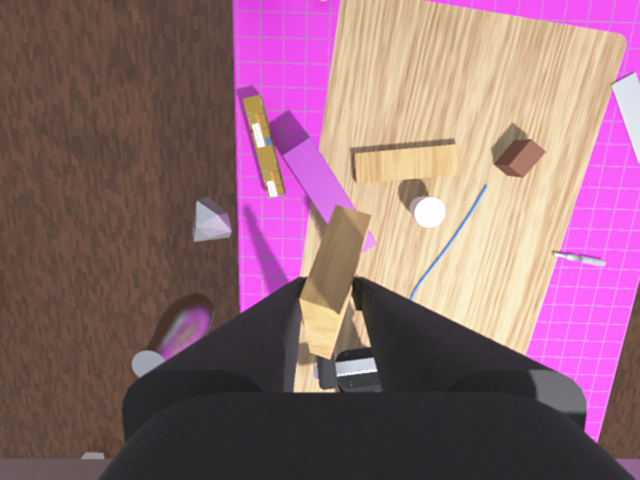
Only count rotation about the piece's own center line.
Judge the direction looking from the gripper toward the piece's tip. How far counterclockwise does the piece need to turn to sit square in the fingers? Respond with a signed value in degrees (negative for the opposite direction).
+19.2
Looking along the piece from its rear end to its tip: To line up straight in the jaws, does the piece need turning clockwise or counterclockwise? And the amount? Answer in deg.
counterclockwise, 19.2°
